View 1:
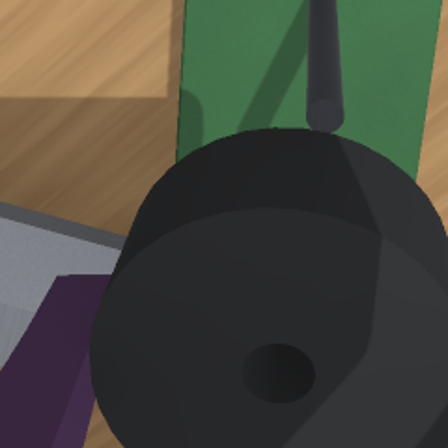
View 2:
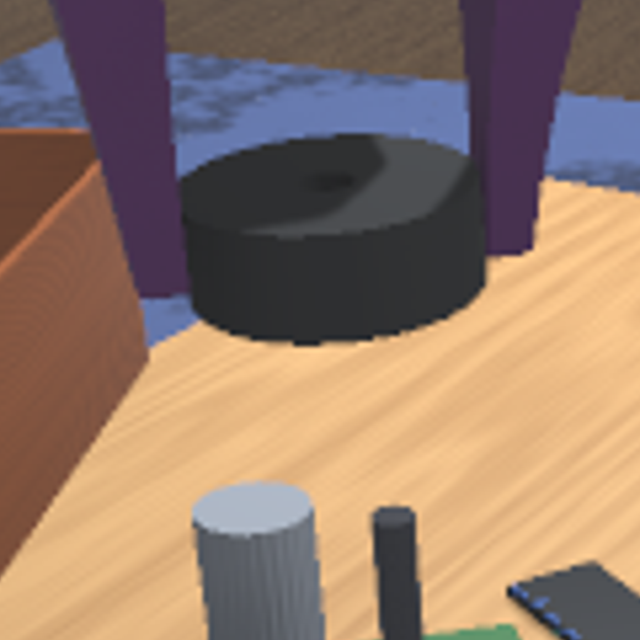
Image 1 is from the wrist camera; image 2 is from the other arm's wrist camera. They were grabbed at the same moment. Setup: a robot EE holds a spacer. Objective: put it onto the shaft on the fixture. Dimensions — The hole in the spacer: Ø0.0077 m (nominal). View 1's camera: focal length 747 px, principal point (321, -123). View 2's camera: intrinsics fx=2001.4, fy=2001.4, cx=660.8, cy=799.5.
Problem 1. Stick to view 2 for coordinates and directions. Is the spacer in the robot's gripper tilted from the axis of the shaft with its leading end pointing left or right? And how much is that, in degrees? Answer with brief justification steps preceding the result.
Leading end at (339, 287)
10 mm back along its center line: (330, 214)
If it were straight, that would be at (333, 213)
The difference has a component of 3.2 px left
At about 7.7 px/mm, that's 3.2 / 7.7 = 0.4 mm
Its back end leans asin(0.4 / 10) = 2° that way, so its leading end points right
So: 2° right

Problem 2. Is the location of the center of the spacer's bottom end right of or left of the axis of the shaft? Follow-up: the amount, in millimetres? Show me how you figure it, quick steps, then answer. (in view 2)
Leading end at (339, 287), shaft at (392, 515)
Gap along the axis ≈ 34.6 mm
Pushed straight on, it lands at (359, 520)
Its miss has a component of 33.3 px left
Scale that way ≈ 6.99 px/mm
Offset = 33.3 / 6.99 = 4.8 mm
So: 4.8 mm left

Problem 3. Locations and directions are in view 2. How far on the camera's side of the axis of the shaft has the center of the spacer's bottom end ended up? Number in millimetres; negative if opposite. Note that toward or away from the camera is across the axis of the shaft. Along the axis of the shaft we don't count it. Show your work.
View 2: leading end at (339, 287), shaft at (392, 515)
View 1: leading end at (289, 270), shaft at (325, 116)
Let g be the gap along the axis, d the offset away from view 2's camera, and s the offset to the right in view 2
s ≈ -4.8 mm
In view 2 it looks 30.6 mm out along the axis: 0.9 g + 0.44 d = 30.6
In view 1 it looks 17.9 mm out along the axis: 0.52 g - 0.83 d + 0.21 s = 17.9
Solving: g = 34.6 mm, d = -1.1 mm
So: 1.1

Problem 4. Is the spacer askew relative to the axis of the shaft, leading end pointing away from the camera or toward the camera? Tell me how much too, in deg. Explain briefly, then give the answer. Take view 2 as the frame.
Leading end at (339, 287)
10 mm back along its center line: (330, 214)
If it were straight, that would be at (333, 213)
The difference has a component of 0.3 px toward the camera
At about 2.48 px/mm, that's 0.3 / 2.48 = 0.1 mm
Its back end leans asin(0.1 / 10) = 1° that way, so its leading end points away from the camera
So: 1° away
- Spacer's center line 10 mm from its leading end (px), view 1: (281, 339)
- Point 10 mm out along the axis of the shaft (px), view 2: (388, 451)
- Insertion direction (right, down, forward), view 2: [-0.01, 0.82, 0.57]
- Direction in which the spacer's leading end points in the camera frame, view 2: [0.03, 0.81, 0.58]
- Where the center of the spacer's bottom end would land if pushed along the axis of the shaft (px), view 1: (296, 115)

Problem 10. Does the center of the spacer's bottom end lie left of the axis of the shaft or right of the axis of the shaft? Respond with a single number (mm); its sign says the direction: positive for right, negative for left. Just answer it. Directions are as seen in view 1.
-4.8

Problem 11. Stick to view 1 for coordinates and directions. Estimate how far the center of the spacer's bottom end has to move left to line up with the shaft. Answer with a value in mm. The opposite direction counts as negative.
-4.8
